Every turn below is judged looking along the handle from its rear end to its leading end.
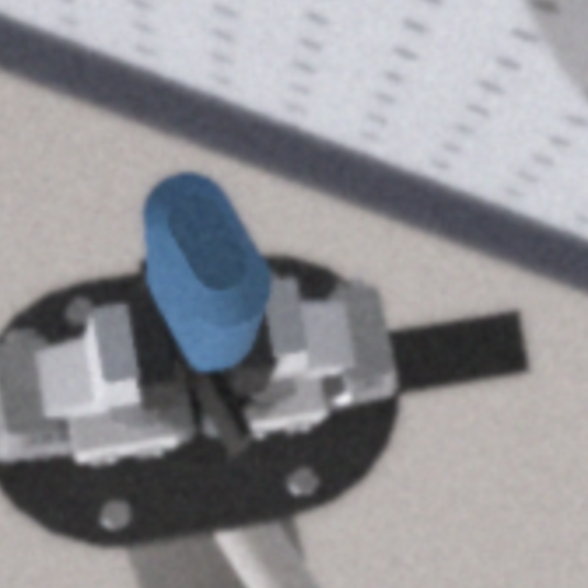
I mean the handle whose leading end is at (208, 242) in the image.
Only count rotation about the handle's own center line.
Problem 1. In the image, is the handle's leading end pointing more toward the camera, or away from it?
toward
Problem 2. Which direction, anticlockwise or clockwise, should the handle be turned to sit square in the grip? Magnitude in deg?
20 degrees anticlockwise
